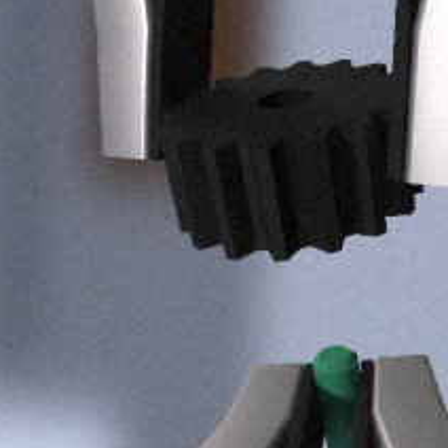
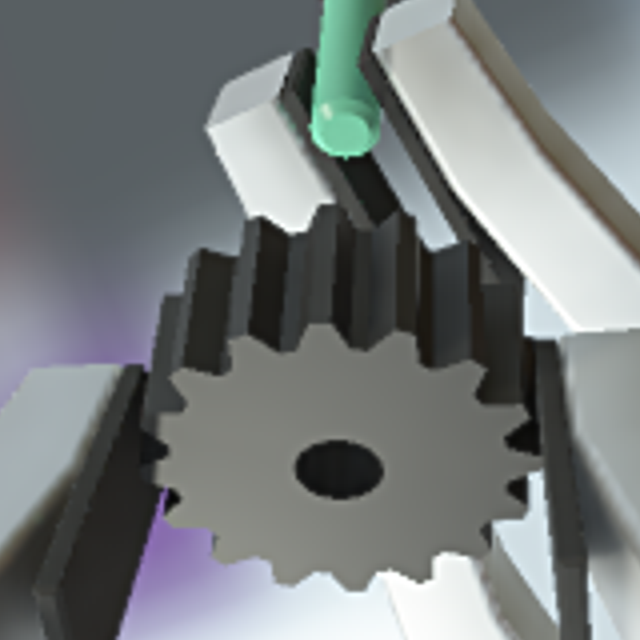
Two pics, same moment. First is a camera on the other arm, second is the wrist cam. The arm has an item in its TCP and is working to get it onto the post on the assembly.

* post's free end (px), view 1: (334, 354)
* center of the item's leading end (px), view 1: (300, 198)
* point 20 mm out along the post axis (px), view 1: (318, 237)
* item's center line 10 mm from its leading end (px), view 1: (289, 130)
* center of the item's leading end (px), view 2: (344, 349)
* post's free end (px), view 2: (345, 134)
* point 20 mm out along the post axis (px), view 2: (336, 256)
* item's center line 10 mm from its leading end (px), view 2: (340, 431)
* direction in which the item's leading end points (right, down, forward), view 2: [-0.08, -0.61, 0.78]
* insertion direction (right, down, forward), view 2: [-0.09, -0.57, 0.81]
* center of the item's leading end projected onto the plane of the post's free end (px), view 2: (354, 168)
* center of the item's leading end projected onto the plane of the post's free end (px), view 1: (324, 370)
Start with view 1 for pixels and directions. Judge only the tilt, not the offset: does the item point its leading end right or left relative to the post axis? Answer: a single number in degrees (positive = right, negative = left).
+2
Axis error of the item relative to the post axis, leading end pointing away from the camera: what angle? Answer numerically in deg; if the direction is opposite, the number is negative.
+2
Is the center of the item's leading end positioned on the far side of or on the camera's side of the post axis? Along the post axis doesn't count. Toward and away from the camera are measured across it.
camera's side
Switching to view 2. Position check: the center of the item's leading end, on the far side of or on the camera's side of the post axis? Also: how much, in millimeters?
far side, 4.2 mm
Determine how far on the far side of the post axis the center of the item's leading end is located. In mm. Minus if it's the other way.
+4.2
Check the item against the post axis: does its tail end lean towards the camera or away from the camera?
away
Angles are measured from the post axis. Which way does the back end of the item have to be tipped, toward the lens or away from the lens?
Toward the lens
